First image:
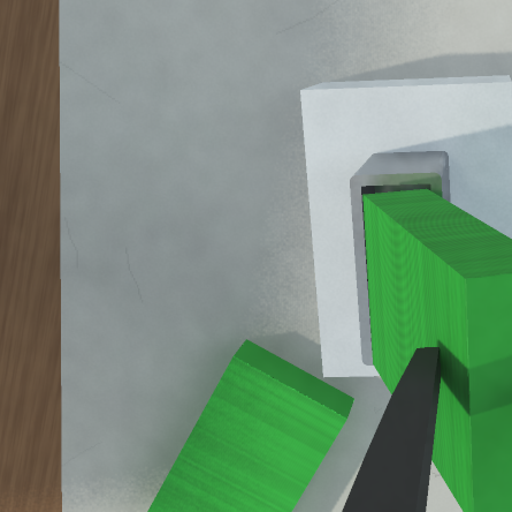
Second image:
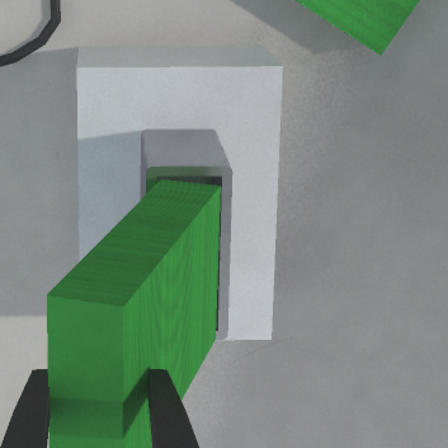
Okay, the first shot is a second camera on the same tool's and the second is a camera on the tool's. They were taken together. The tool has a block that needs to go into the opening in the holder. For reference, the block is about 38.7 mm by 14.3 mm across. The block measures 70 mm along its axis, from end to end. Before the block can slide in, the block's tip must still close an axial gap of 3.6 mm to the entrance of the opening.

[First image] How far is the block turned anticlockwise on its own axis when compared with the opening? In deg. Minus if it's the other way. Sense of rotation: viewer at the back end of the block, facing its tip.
0

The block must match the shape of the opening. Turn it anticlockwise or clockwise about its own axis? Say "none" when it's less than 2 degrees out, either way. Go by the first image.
none

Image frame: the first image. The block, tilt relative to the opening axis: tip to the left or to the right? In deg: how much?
18 degrees left

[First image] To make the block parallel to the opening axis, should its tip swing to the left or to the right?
Right

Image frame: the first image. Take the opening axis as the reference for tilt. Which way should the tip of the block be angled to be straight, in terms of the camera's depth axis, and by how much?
Toward the camera, 8°

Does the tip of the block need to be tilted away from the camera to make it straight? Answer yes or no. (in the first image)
no

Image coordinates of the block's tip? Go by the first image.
(399, 277)

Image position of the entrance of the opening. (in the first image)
(400, 271)

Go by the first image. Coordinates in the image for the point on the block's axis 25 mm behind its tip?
(430, 310)

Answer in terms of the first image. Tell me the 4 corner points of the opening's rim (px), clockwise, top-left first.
(360, 186), (430, 183), (438, 354), (372, 355)

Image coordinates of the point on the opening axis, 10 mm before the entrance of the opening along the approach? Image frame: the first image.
(396, 284)

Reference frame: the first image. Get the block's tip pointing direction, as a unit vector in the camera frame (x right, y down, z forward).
[-0.30, -0.20, 0.93]

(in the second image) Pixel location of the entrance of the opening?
(187, 255)

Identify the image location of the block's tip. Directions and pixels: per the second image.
(188, 260)

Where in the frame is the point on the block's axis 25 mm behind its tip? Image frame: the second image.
(158, 301)

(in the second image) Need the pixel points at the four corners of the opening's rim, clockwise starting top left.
(156, 176), (222, 176), (218, 330), (155, 331)

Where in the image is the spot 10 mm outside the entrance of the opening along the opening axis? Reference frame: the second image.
(191, 271)

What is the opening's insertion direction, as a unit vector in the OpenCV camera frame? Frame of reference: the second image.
[0.00, -0.27, 0.96]

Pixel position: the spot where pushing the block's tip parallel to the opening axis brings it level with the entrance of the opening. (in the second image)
(187, 254)

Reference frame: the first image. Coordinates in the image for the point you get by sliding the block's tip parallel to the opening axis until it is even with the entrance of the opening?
(401, 272)

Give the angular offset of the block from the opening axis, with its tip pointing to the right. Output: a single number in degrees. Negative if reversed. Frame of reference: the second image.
19
